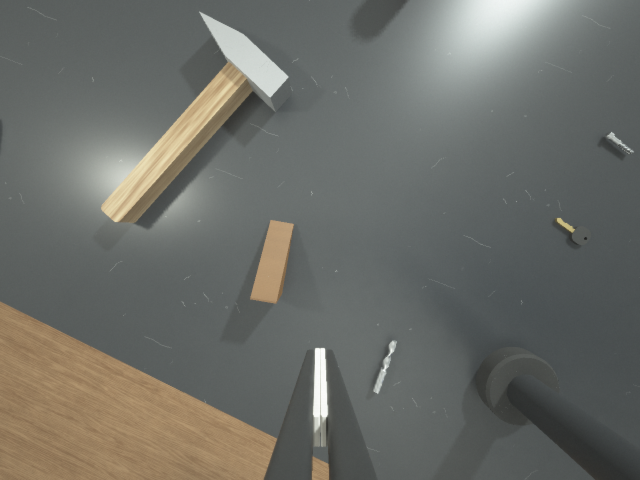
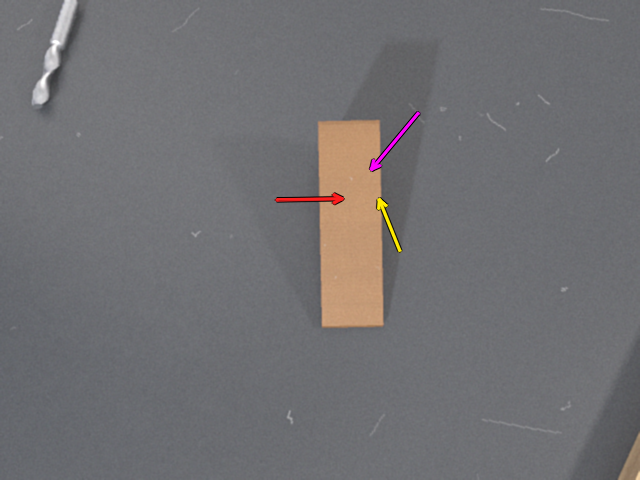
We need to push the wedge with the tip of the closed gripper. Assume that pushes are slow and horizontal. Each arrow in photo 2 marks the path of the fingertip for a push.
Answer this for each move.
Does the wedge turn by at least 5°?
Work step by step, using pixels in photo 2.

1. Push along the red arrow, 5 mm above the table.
Center of mass: (349, 205)
Path: (277, 199) to (341, 198)
Looking along the push, its line passes 7 mm left of the center of mass.
Pushing on the left turns it clockwise.
Answer: Yes
